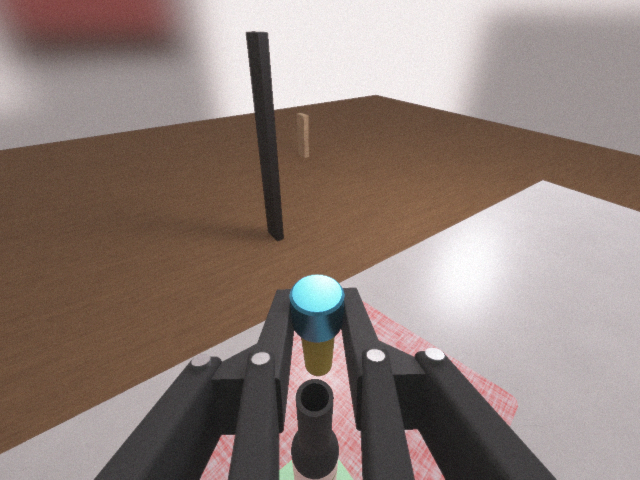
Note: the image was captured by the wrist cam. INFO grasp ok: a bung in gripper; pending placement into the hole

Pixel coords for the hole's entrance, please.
[314, 396]

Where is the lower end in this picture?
[318, 363]

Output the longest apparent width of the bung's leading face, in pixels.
27

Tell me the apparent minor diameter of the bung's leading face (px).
25

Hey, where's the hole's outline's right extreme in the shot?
[328, 396]

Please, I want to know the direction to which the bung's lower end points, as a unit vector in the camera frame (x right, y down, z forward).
[0.01, 0.79, 0.61]

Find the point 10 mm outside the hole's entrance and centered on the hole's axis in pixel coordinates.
[314, 385]

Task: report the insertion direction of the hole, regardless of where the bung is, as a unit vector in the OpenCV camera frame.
[0.00, 0.81, 0.58]

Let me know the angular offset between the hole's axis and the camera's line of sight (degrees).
27

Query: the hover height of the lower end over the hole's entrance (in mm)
26.7

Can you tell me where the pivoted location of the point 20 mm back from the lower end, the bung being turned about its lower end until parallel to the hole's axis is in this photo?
[318, 334]

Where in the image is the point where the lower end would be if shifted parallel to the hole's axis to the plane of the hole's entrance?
[318, 394]

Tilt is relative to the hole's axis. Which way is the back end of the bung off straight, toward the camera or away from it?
Toward the camera, by 2°.

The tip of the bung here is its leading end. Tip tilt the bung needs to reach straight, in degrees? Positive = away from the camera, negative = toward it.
-2°

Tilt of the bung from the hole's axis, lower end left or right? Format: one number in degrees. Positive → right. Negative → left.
1

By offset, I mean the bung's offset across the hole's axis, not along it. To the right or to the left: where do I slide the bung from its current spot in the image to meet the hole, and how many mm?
To the left, 1.8 mm

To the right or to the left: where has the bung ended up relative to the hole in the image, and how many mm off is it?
To the right, 1.8 mm

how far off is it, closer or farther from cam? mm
farther, 1.0 mm

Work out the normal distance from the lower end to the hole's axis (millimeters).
2.1
